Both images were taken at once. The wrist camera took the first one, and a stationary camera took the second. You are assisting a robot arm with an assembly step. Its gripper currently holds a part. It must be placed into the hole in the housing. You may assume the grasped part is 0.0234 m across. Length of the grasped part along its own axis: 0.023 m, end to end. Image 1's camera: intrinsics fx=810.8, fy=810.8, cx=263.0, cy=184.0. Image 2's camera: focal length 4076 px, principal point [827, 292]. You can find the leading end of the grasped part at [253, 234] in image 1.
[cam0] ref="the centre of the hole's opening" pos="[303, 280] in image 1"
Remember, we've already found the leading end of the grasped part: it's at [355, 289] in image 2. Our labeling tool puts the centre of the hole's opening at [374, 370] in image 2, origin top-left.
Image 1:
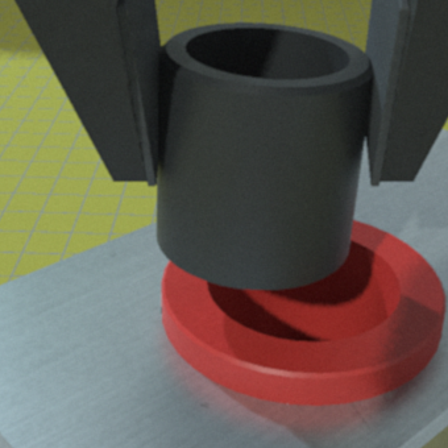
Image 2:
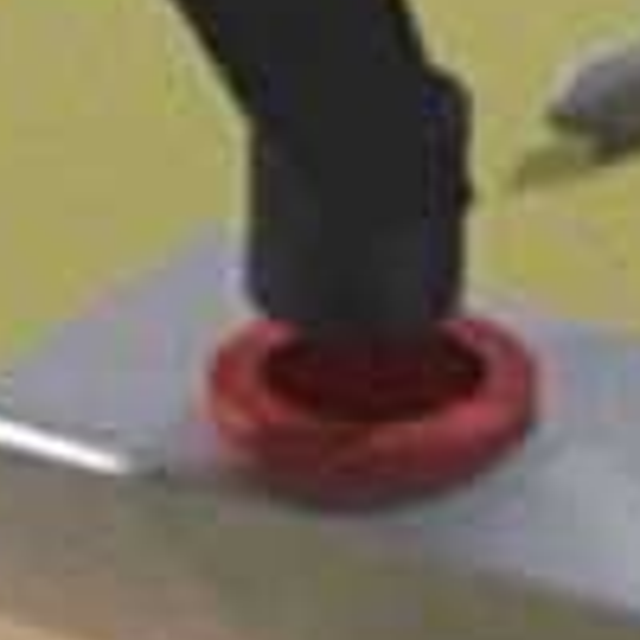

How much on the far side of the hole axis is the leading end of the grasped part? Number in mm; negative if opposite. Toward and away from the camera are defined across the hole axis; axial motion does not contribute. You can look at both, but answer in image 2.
6.2
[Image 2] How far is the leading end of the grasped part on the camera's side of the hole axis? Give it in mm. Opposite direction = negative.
-6.2
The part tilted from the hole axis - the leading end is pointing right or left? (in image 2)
left
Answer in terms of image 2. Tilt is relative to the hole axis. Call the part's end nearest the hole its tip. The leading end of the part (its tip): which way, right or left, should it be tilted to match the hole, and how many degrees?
Right, 2°
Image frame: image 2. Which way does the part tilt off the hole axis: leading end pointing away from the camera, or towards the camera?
away
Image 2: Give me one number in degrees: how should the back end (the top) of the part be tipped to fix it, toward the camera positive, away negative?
-2°
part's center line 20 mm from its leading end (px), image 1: [265, 78]
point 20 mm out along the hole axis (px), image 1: [314, 135]
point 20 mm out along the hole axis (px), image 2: [374, 200]
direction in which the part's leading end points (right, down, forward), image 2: [-0.08, 0.88, 0.47]
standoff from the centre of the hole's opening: 6.6 mm
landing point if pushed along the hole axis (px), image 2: [355, 344]
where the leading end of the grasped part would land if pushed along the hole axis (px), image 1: [251, 279]
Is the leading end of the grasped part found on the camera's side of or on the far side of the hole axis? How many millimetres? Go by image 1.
camera's side, 0.6 mm
